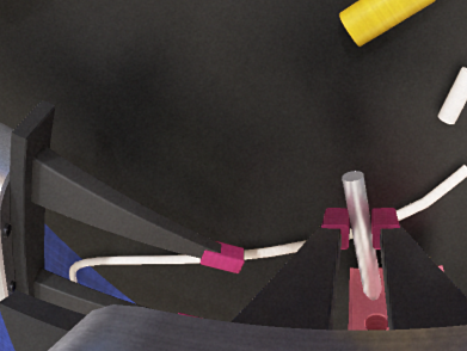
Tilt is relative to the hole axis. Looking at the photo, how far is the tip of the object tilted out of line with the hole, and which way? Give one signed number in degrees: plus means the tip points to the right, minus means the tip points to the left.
8°

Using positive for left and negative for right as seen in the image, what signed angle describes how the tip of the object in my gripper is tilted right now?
-8°

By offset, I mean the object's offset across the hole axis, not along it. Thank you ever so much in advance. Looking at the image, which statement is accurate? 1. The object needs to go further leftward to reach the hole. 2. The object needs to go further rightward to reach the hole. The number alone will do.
2

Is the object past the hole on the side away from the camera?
Yes

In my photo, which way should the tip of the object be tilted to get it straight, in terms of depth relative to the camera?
Away from the camera

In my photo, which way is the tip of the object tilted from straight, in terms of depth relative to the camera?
Toward the camera

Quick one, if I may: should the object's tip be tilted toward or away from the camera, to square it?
Away
